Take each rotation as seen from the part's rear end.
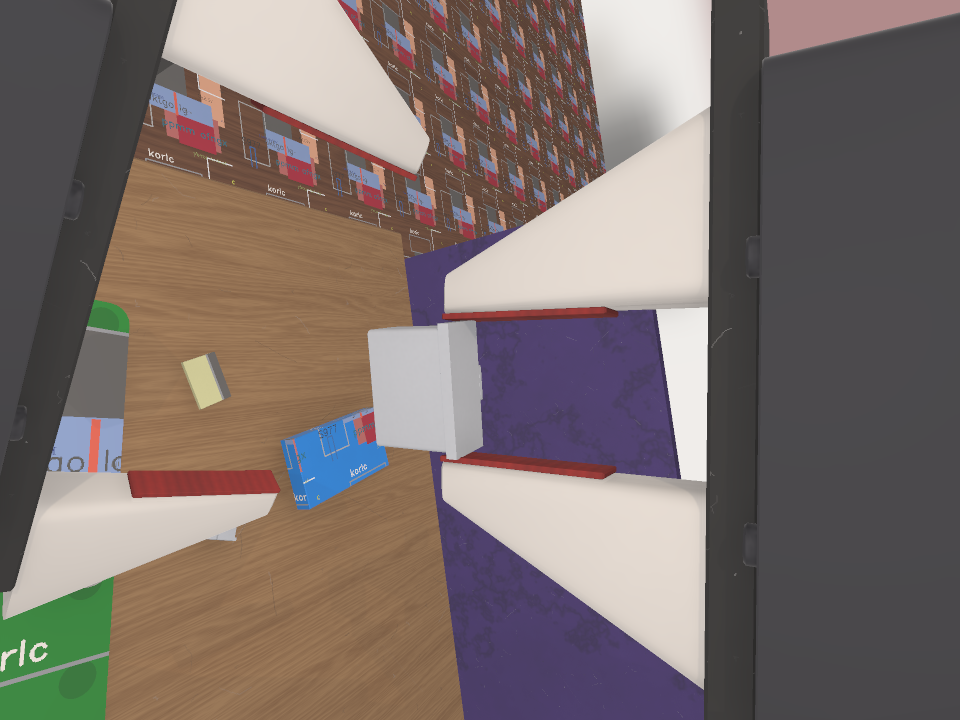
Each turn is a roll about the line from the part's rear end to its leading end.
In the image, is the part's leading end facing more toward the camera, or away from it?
Away
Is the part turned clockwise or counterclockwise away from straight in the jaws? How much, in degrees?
8 degrees counterclockwise
